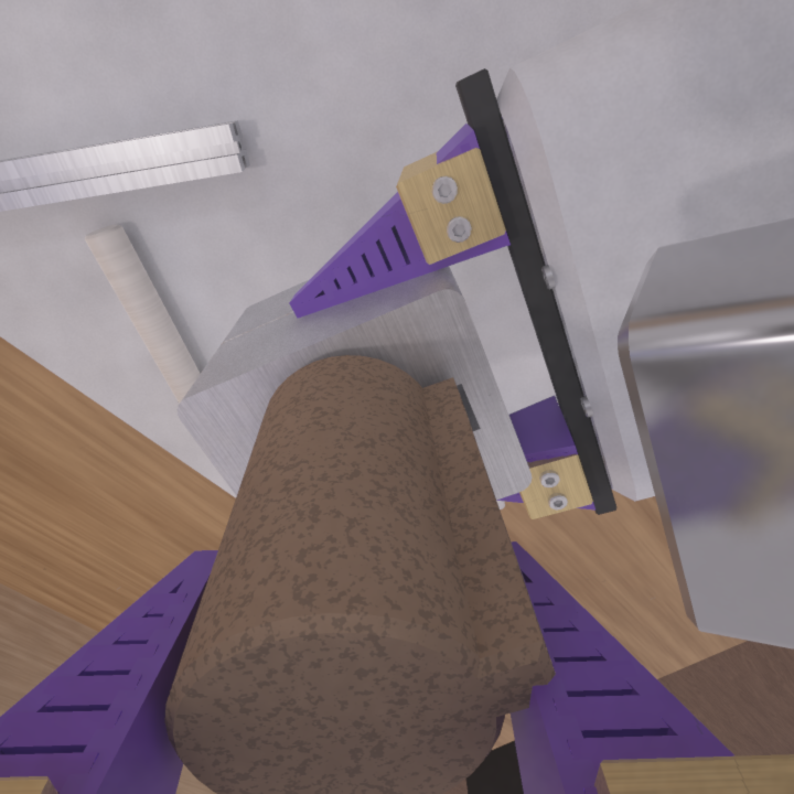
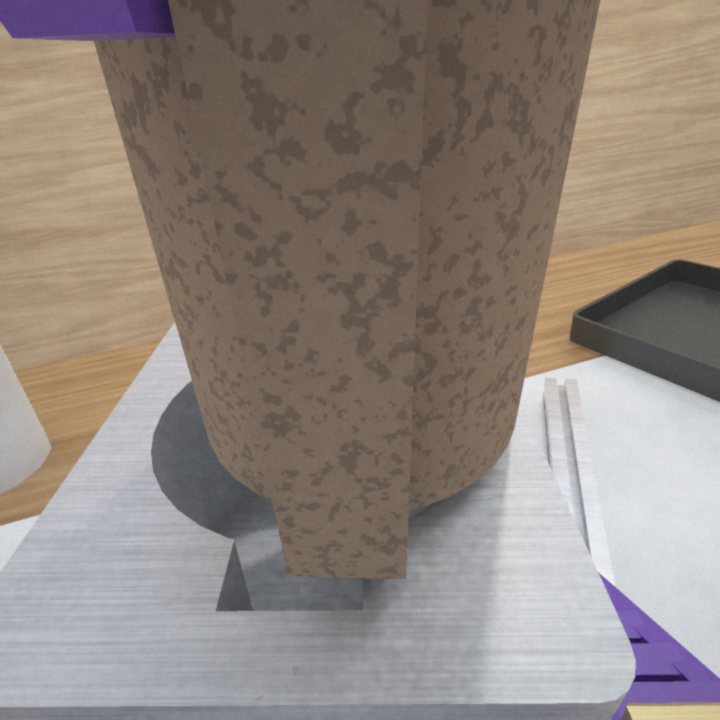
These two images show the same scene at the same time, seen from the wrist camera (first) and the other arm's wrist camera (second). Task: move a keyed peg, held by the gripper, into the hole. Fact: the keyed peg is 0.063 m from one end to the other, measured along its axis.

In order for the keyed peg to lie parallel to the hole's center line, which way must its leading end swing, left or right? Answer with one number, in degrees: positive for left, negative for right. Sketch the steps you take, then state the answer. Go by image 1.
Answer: Leading end at [351, 432]
50 mm back along its center line: [342, 635]
If it were straight, that would be at [333, 635]
The difference has a component of 9.7 px right
At about 7.7 px/mm, that's 9.7 / 7.7 = 1.3 mm
Its rear end leans asin(1.3 / 50) = 1° that way, so its leading end points left
Final answer: -1

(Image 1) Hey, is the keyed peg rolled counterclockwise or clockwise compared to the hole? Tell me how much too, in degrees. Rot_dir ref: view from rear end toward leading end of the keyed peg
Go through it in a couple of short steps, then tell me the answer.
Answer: Across its leading end, its midline runs from [266, 462] to [440, 400]
Matched to the hole, that would run from [268, 465] to [439, 397]
So it's rolled about 3° clockwise
Final answer: 3° clockwise

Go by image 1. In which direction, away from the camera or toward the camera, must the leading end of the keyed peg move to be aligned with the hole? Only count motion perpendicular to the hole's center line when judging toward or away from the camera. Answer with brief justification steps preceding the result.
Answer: Image 1: leading end at [351, 432], hole at [362, 448]
Image 2: leading end at [360, 399], hole at [314, 412]
Let g be the gap along the axis, d the offset away from image 1's camera, and s the offset to the right in image 1
s ≈ -2.7 mm
In image 1 it looks -3.2 mm out along the axis: 0.55 g + 0.83 d + 0.02 s = -3.2
In image 2 it looks 5.8 mm across the axis (right is positive): -0.8 d - 0.6 s = 5.8
Solving: g = 2.2 mm, d = -5.2 mm
Final answer: away
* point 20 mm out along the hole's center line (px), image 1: [359, 506]
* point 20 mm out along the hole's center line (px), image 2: [300, 264]
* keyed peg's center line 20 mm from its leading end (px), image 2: [354, 245]
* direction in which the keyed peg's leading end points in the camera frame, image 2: [0.03, 0.83, 0.56]
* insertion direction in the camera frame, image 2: [0.02, 0.84, 0.54]
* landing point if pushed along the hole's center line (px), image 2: [361, 412]
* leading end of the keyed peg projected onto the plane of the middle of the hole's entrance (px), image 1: [352, 427]

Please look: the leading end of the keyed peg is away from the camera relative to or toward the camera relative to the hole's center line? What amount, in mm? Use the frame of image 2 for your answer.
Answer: 0.7 mm toward
